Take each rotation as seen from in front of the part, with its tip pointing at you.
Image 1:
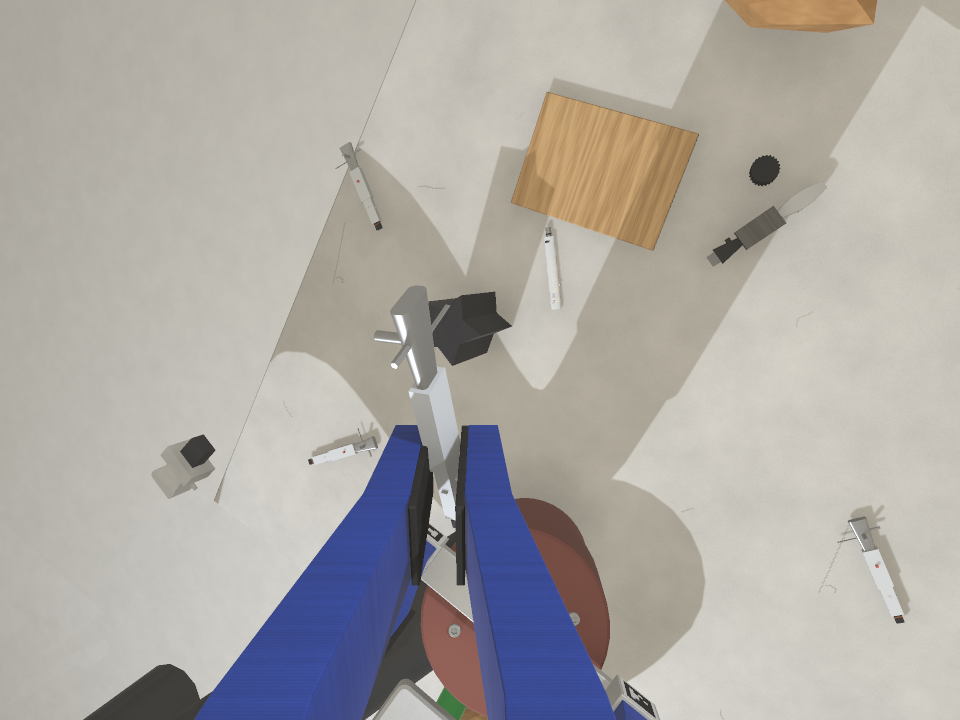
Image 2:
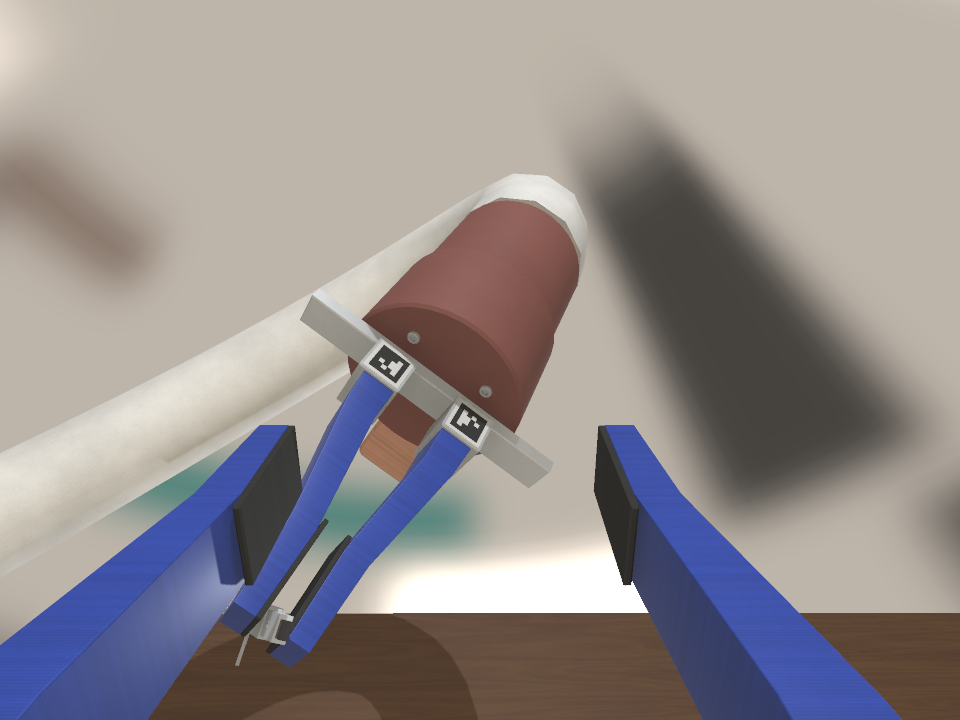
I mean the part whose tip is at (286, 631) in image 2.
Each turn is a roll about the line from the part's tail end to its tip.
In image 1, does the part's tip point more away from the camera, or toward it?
away
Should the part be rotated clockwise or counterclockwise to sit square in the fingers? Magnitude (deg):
clockwise, 19°
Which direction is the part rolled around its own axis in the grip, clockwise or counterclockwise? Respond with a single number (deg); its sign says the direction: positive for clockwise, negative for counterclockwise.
-19
